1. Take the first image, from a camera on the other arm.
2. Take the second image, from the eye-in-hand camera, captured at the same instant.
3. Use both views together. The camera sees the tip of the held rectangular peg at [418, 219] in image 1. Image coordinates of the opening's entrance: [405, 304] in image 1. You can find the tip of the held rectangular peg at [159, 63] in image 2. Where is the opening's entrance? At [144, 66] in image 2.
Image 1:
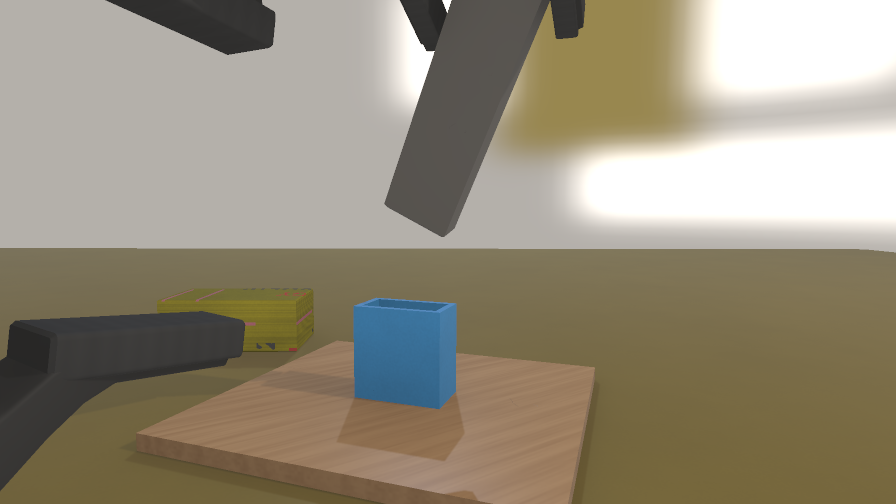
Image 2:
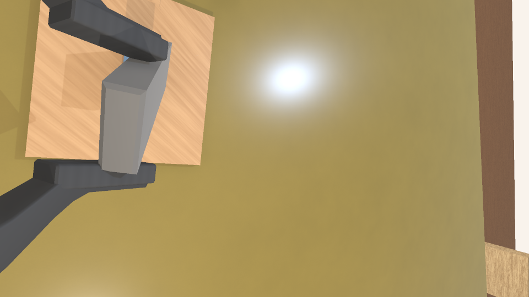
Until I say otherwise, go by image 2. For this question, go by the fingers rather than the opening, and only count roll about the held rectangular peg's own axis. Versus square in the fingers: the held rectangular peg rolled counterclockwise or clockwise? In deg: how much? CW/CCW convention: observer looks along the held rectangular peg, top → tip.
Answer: Clockwise, 4°

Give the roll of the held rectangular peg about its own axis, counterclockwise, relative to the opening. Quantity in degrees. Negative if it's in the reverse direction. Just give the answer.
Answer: 0

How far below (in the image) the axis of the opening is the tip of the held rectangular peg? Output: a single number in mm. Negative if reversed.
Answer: +4.1

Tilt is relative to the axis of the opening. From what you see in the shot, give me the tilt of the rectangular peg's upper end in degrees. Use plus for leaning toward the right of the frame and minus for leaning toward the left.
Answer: -19°

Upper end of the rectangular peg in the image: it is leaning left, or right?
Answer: left

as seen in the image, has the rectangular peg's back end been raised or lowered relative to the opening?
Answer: it's been lowered.

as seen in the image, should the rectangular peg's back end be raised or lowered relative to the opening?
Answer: it should be raised.
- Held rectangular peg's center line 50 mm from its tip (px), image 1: [472, 74]
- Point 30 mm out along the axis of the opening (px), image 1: [405, 216]
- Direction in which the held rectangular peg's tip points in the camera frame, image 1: [-0.35, 0.81, 0.48]
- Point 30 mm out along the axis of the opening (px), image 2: [156, 54]
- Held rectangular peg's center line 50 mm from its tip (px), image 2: [144, 91]
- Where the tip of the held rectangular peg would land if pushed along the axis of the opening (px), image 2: [147, 73]
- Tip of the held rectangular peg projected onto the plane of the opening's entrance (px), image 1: [418, 304]
